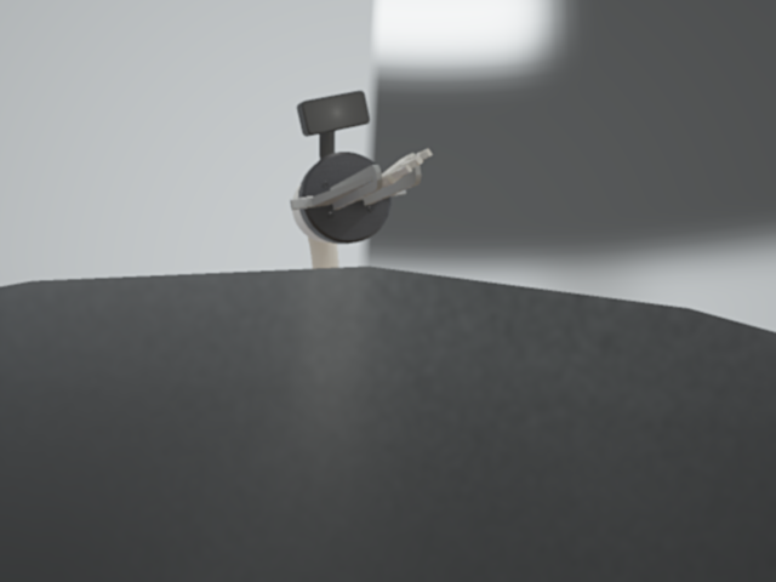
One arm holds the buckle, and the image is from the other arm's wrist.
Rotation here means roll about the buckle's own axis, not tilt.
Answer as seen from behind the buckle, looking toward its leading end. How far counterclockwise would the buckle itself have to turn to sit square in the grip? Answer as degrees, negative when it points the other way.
29
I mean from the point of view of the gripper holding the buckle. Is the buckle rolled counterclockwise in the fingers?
No
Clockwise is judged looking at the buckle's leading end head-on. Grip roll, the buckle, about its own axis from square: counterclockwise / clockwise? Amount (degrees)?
Counterclockwise, 29 degrees
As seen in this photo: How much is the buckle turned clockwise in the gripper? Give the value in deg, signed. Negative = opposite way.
-29
